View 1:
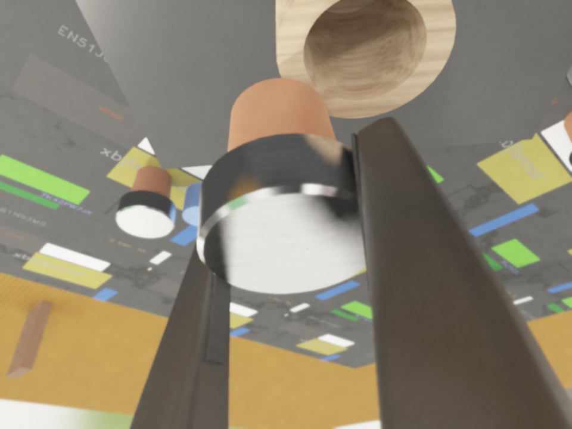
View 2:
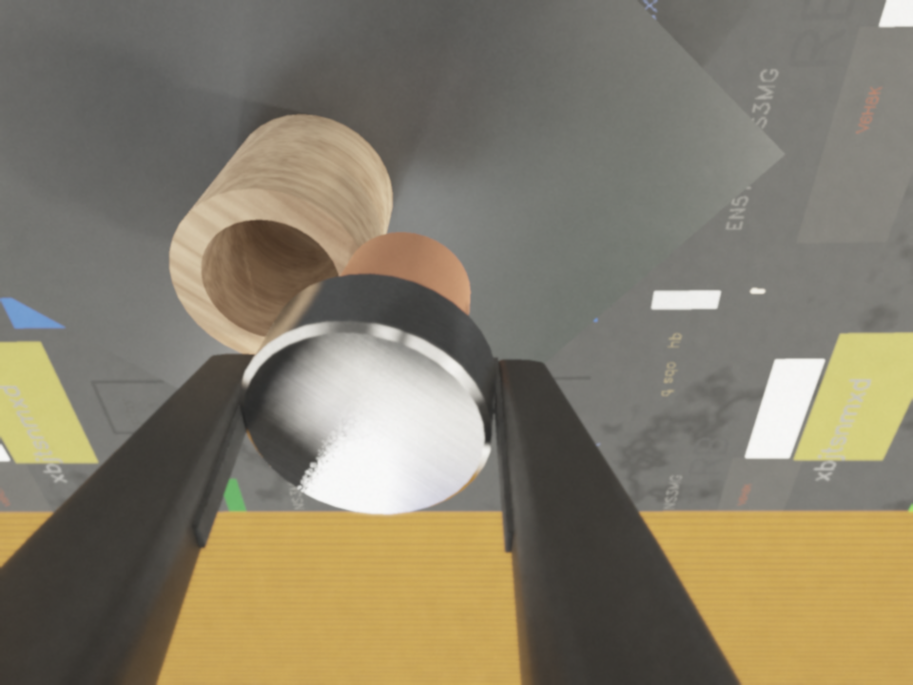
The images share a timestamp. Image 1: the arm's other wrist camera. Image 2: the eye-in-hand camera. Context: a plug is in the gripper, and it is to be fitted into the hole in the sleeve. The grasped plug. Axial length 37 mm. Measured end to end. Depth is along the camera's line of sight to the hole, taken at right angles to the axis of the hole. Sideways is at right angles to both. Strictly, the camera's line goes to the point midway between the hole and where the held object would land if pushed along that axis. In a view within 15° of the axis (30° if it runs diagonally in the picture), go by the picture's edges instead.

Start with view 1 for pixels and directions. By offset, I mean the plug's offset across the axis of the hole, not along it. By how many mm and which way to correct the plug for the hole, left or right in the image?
20 mm right

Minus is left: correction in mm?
20 mm

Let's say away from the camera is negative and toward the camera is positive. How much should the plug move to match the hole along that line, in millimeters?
+14 mm

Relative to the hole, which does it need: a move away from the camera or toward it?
toward

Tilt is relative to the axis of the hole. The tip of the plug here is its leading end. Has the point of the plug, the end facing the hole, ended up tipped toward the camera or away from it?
Away from it

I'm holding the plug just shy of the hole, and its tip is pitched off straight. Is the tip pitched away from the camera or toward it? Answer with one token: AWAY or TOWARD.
AWAY

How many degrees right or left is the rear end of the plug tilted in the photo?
3.7° right.

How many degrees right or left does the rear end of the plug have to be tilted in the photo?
3.7° left.
